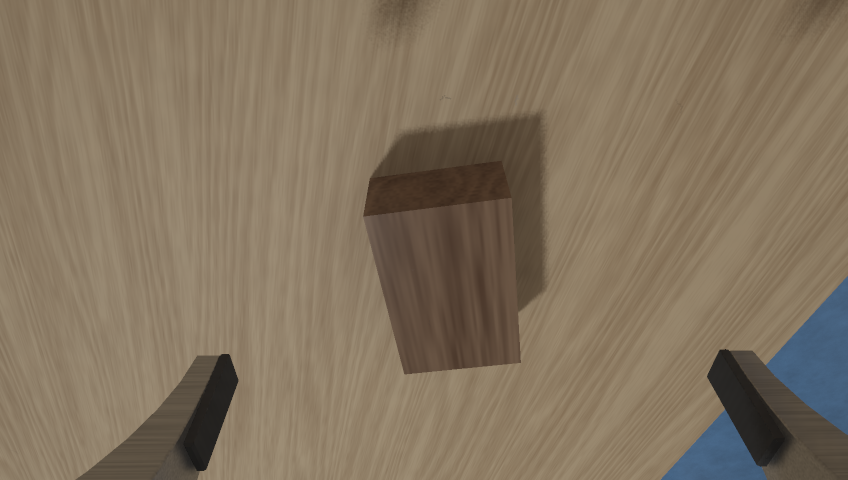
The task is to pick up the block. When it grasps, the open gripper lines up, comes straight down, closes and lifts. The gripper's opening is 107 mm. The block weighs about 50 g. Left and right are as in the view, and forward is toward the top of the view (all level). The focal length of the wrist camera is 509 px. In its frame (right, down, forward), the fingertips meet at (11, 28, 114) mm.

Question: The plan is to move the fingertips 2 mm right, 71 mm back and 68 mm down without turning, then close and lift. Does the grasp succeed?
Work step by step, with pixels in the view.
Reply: Open fingertips: (326, 351) and (584, 349)
Their height above the table: 11 mm
Way in: clear.
The fingers overlap it by 13 mm from their tips.
They meet a corner or a slope.
That's too steep for friction to hold.
Answer: No.
